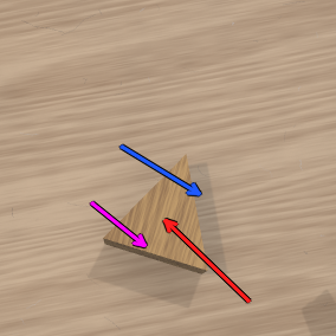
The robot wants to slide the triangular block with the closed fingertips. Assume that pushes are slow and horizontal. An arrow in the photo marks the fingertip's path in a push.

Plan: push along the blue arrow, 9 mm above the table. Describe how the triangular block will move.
It slides, and turns clockwise by about 40° (seen from above).
